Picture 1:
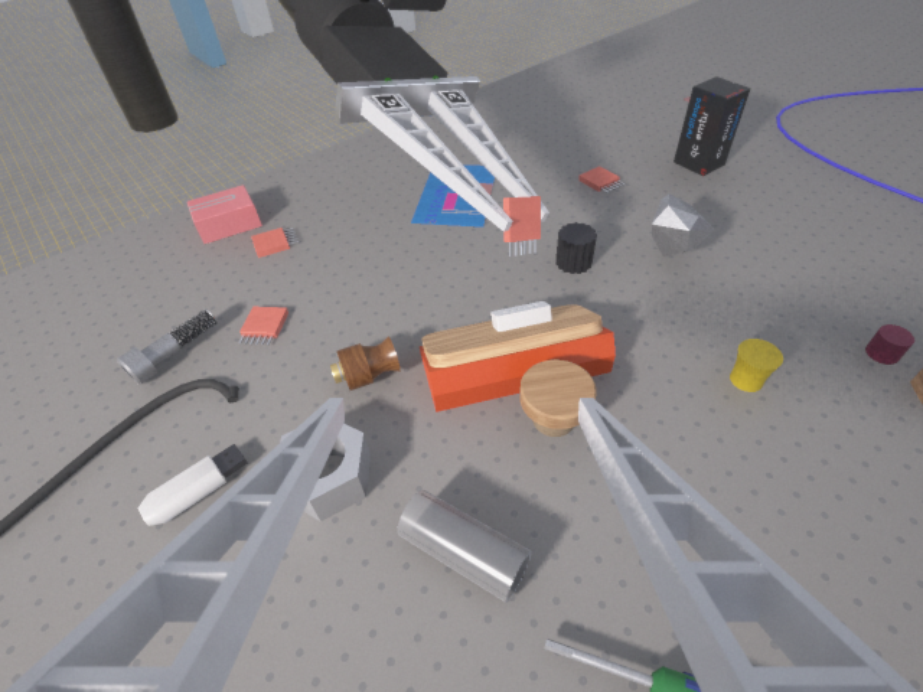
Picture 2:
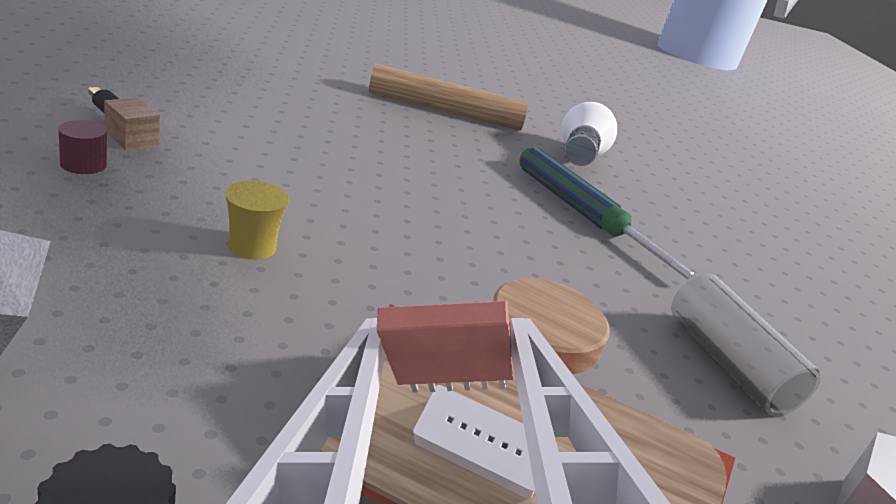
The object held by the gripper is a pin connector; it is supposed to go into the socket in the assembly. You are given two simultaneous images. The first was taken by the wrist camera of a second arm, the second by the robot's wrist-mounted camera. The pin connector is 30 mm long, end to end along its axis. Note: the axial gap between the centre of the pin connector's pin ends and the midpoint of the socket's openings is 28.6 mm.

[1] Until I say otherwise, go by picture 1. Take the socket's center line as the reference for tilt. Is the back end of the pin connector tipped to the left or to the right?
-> right
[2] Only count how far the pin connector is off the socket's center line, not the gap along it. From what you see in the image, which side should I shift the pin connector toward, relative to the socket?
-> The left
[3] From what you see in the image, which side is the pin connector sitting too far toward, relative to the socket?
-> The right
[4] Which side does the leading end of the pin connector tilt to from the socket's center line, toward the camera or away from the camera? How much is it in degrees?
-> toward, 1 degree
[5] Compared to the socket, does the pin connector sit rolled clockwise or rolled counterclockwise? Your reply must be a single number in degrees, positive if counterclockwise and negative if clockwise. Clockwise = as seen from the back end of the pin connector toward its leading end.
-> 26
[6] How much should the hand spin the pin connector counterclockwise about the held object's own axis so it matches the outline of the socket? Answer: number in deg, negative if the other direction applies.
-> -26
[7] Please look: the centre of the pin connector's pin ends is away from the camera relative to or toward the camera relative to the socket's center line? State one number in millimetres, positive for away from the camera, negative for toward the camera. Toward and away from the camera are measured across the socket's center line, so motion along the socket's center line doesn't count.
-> 3
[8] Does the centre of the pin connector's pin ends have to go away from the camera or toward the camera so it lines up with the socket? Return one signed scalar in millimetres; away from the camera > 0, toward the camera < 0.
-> -3
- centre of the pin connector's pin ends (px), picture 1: (522, 254)
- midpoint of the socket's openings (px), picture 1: (520, 308)
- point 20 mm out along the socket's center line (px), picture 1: (515, 272)
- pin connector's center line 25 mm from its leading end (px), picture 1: (522, 206)
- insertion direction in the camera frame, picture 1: [0.16, 0.94, 0.29]
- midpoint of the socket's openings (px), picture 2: (483, 435)
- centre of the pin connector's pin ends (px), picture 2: (458, 388)
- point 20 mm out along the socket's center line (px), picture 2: (487, 407)
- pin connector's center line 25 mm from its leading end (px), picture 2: (444, 329)
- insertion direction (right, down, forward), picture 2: [0.00, 0.52, 0.86]
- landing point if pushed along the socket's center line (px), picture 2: (457, 431)
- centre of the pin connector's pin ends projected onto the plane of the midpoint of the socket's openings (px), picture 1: (529, 305)
